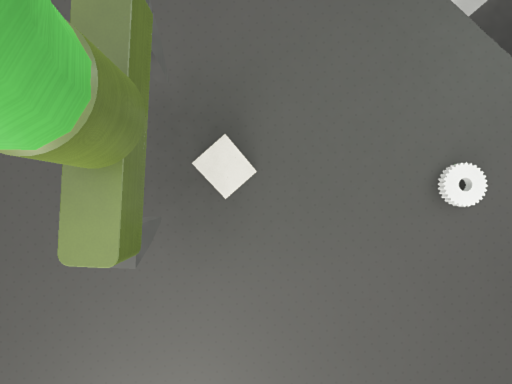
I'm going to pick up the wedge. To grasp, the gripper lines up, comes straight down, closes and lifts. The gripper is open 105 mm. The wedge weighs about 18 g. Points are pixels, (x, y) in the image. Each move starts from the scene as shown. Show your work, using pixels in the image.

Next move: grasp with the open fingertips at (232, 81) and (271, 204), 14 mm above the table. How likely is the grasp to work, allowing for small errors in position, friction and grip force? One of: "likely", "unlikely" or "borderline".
Way in: clear.
Between the pads: nothing. They close 7 mm to the side of it.
Answer: unlikely

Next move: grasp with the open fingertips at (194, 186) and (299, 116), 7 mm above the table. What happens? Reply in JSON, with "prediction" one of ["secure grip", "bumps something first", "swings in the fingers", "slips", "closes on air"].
Way in: clear.
The fingers overlap it by 13 mm from their tips.
Width at the pads: 34 mm
Once gripped, the pads press on it head-on.
Weight: about 18 g
Center of mass: (221, 163), 3 mm horizontally from the middle of where it's gripped
The pads can hold that.
Answer: {"prediction": "secure grip"}
